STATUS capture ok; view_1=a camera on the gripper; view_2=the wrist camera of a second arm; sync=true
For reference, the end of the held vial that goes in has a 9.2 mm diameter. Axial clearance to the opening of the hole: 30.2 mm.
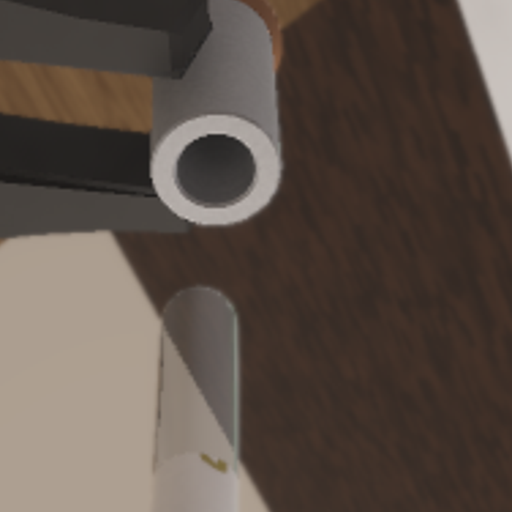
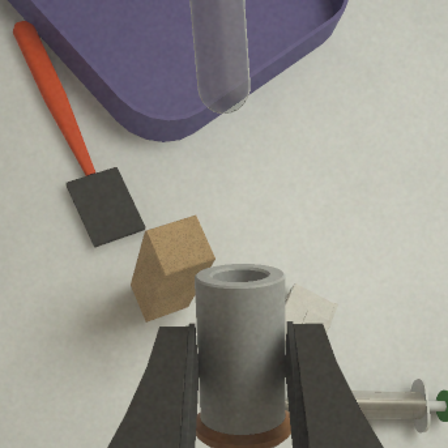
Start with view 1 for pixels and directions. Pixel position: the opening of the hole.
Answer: (216, 171)

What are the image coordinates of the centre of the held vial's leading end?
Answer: (199, 303)

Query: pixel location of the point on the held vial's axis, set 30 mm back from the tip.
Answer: (195, 470)

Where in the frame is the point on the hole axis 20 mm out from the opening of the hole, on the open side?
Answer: (218, 262)

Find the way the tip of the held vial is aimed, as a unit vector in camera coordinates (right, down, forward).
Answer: [0.03, -0.74, 0.67]

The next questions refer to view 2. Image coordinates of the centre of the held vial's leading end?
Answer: (226, 113)

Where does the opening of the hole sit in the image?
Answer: (239, 274)

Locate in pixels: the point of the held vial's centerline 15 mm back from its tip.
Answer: (218, 21)

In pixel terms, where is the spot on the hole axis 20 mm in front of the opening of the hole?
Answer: (237, 169)

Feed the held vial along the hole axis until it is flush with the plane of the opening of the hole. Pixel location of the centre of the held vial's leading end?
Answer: (230, 277)

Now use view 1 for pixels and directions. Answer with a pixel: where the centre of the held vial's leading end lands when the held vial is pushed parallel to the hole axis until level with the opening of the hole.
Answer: (197, 160)

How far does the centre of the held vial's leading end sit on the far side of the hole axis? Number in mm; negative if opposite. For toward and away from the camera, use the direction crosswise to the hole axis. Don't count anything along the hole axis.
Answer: -1.7

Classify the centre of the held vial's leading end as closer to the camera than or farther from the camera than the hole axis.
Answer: closer

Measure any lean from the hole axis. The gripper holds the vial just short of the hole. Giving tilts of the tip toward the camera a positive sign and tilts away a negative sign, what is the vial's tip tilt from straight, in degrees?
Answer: -3°

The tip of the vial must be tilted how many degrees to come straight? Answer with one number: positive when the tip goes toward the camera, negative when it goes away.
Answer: +3°

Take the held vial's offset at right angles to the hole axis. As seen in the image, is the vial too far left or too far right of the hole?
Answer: Too far left

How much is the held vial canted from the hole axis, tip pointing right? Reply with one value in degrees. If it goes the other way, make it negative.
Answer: +1

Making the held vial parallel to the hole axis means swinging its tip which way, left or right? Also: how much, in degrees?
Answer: left, 1 degree

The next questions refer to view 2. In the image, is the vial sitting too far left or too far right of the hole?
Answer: Left

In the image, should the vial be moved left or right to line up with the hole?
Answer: Right
